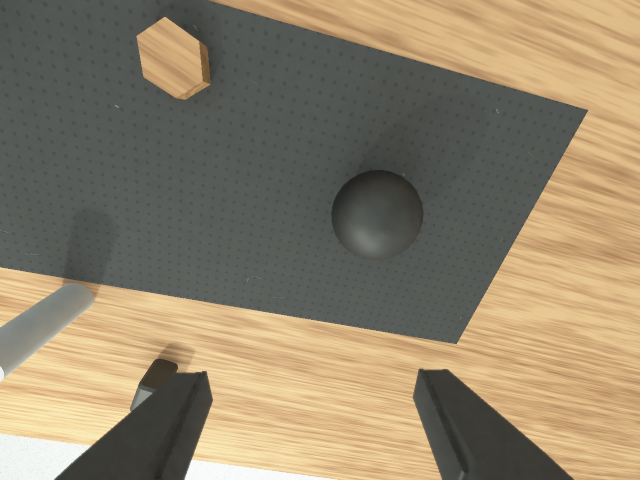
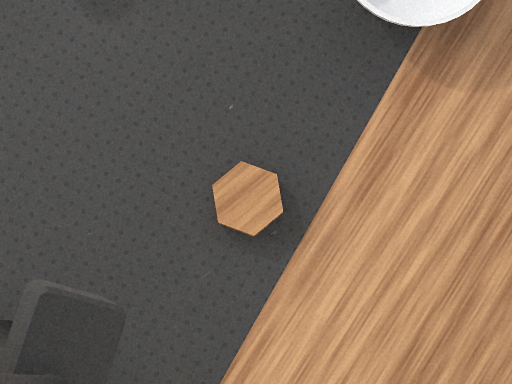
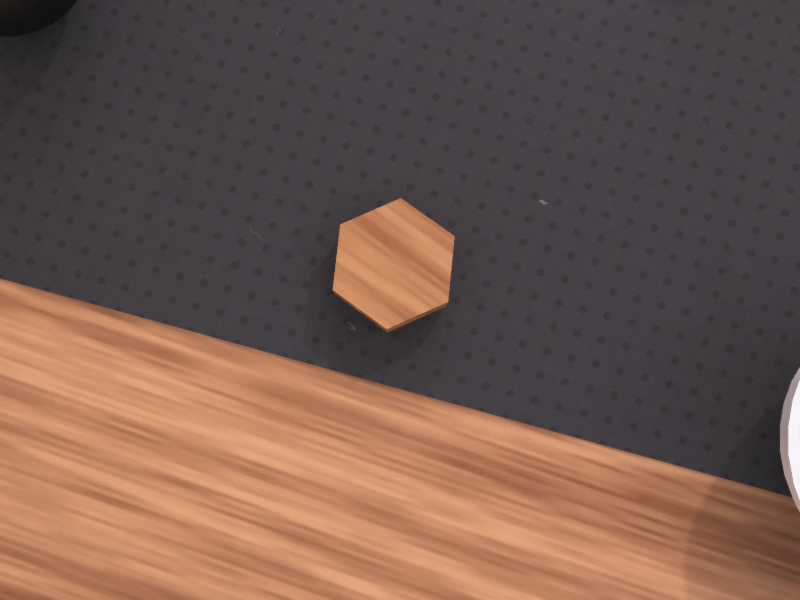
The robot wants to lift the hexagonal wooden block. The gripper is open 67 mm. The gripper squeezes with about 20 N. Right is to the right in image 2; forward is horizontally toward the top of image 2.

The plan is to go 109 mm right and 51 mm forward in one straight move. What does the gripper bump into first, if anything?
Nothing
